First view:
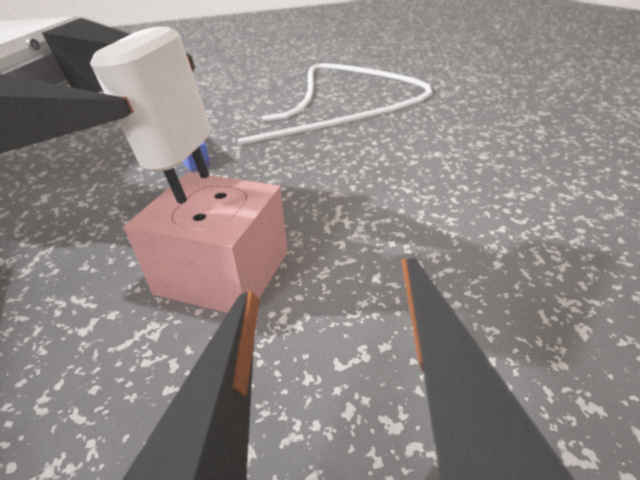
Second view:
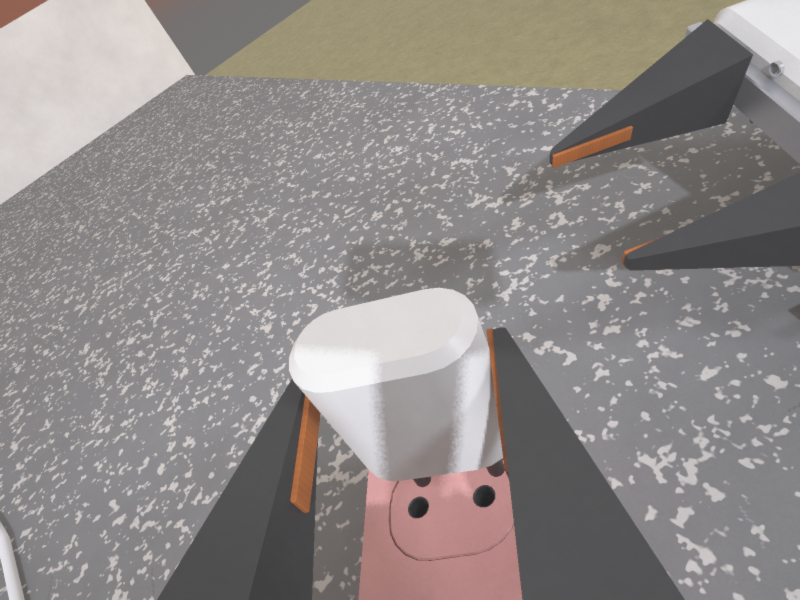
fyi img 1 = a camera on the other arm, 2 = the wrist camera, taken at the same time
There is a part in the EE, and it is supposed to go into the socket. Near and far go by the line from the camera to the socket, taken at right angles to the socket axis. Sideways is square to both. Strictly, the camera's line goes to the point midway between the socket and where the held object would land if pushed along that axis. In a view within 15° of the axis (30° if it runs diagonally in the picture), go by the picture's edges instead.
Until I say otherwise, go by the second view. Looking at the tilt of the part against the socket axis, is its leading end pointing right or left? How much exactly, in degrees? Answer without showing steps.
2° left
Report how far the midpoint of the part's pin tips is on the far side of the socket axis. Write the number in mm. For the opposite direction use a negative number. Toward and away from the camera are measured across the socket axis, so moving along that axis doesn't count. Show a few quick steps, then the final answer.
The second view: leading end at (459, 474), socket at (450, 501)
The first view: leading end at (194, 188), socket at (210, 206)
Let g be the gap along the axis, d the offset away from the second view's camera, and s the offset to the right in the second view
s ≈ 6.1 mm
In the second view it looks 3.6 mm out along the axis: 0.53 g + 0.85 d - 0.03 s = 3.6
In the first view it looks 8.8 mm out along the axis: 0.85 g - 0.06 d - 0.52 s = 8.8
Solving: g = 13.8 mm, d = -4.1 mm
Answer: -4.1
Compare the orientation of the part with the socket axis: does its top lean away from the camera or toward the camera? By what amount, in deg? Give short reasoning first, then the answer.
If it were straight, the part would be seen about 34° from end-on
It's seen about 28° from end-on
Its top leans 34 - 28 = 6° toward the camera, so its leading end points away from the camera
Answer: 6° toward
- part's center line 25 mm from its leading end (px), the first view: (173, 136)
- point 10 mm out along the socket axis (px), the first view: (205, 187)
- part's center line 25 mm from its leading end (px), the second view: (431, 427)
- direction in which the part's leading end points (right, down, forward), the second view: [0.32, 0.64, 0.69]
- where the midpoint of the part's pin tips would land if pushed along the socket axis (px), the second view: (476, 499)
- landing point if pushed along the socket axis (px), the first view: (201, 214)
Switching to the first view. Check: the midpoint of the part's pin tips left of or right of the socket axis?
left
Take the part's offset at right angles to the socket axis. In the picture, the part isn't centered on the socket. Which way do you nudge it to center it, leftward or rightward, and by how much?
Rightward, 4.9 mm
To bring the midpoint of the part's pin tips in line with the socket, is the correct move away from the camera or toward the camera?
away
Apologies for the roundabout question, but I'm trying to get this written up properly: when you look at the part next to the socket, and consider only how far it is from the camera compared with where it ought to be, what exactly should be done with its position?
Move it farther from the camera
